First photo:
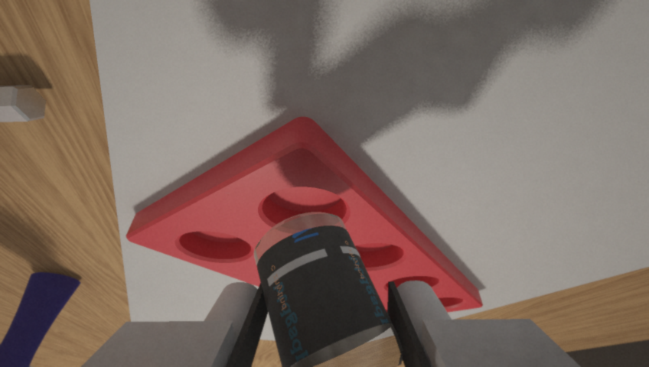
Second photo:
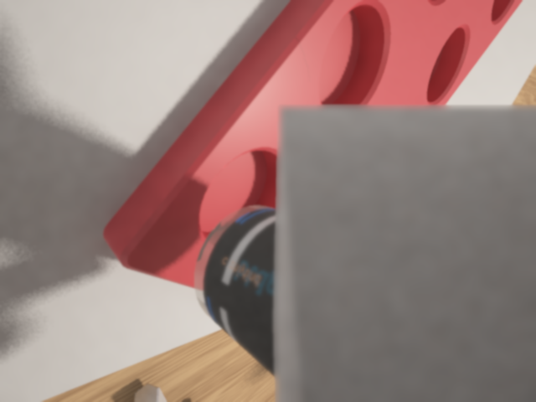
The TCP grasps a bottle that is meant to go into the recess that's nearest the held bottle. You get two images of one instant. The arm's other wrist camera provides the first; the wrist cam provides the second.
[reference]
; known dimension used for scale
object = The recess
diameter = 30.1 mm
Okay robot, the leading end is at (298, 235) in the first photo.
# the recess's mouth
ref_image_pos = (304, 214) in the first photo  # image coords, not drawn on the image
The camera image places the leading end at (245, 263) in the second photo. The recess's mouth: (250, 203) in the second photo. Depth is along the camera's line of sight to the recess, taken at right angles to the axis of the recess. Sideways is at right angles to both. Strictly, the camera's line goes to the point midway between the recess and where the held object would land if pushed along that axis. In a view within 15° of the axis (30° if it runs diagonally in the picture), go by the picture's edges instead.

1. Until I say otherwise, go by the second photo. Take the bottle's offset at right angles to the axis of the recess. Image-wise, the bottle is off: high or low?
Low

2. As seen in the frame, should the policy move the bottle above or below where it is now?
Above

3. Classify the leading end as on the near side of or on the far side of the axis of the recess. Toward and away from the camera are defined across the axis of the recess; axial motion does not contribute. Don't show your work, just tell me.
near side

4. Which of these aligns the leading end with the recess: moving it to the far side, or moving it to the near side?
far side

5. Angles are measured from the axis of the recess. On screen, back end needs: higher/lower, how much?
Lower, 11°

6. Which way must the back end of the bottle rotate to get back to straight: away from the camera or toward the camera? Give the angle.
Away from the camera, 18°
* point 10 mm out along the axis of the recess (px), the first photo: (303, 239)
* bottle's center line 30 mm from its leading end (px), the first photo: (339, 347)
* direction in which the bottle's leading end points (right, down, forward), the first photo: [-0.36, -0.75, 0.56]
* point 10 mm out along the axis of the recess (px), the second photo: (275, 222)
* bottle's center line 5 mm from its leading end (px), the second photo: (259, 270)
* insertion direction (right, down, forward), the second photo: [-0.66, -0.46, 0.59]
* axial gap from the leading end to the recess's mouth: 15.5 mm
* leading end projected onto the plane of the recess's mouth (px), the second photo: (207, 227)
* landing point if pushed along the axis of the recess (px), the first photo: (301, 191)
